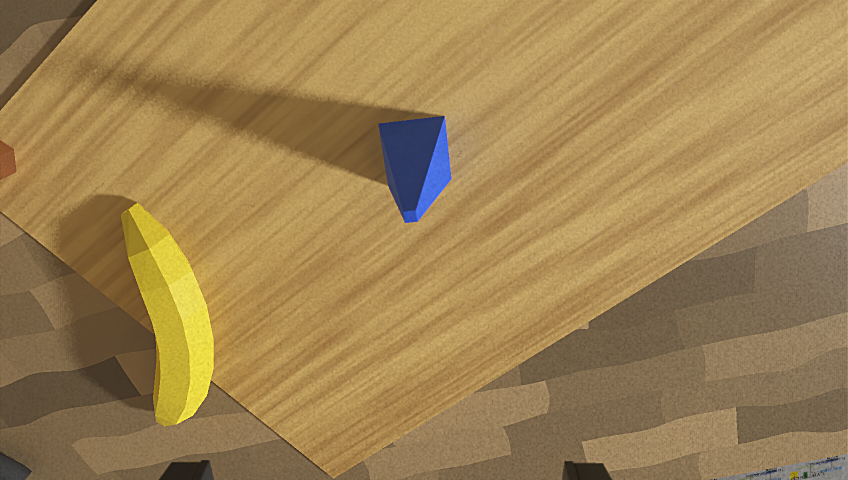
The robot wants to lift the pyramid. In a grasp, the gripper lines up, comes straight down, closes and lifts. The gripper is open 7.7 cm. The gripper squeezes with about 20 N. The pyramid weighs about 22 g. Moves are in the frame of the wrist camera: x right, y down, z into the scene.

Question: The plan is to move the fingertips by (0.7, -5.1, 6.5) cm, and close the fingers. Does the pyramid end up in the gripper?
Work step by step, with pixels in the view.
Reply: Open fingertips: (306, 241) and (535, 241)
Their height above the table: 7.8 cm
Way in: clear.
Between the pads: nothing. They close 0.6 cm short of it.
Answer: No
